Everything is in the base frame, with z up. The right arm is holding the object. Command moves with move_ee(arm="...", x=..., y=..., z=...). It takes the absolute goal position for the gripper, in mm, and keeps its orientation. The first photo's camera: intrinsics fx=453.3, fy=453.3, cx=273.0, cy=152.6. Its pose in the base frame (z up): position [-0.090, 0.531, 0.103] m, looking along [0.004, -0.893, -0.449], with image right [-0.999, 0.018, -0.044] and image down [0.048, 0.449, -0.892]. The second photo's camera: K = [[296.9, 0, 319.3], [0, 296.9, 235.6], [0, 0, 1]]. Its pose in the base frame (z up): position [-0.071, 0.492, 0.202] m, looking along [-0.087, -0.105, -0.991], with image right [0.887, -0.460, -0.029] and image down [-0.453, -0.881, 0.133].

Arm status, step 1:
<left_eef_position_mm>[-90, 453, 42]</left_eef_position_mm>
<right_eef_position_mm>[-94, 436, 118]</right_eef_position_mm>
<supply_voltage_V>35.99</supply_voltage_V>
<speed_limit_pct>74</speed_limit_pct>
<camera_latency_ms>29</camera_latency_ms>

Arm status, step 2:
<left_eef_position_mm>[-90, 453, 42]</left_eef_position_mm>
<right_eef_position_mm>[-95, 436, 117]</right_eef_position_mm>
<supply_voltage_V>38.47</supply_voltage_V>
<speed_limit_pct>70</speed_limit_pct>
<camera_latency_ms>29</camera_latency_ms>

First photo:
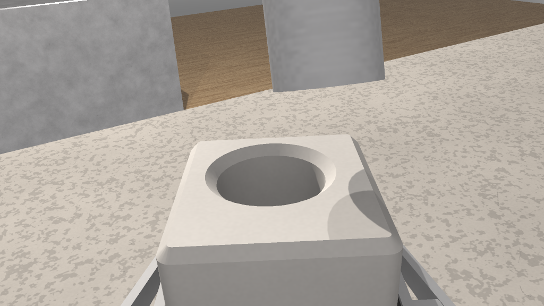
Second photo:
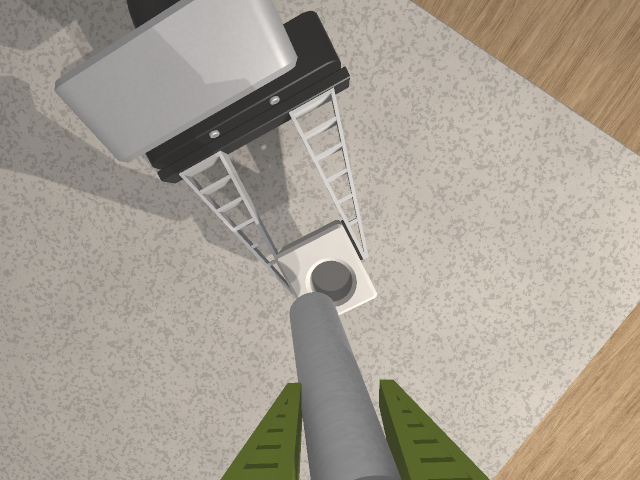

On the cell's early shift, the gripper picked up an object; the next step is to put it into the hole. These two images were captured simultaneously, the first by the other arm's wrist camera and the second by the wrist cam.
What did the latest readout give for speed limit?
70%
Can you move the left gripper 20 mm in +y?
move_ee(arm="left", x=-90, y=473, z=42)
